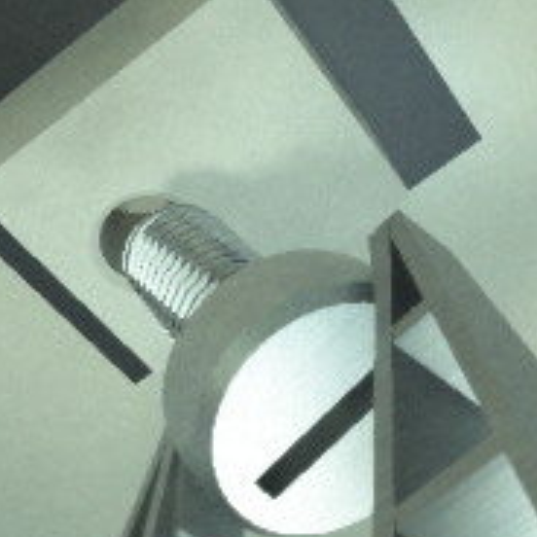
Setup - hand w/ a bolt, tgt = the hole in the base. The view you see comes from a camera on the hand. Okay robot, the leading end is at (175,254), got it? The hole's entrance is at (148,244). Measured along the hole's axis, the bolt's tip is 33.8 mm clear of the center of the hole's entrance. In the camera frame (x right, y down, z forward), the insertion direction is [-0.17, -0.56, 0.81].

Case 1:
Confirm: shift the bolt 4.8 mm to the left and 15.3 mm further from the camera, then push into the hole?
No. Tilt the bolt's back end 14.6° to the left and 5.4° further from the camera, pivoting on its leading end. Then make that move, and push it straight in.

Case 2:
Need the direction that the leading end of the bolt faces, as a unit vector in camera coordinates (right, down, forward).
[-0.40, -0.42, 0.81]

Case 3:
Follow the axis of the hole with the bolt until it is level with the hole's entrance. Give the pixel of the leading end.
(160,174)
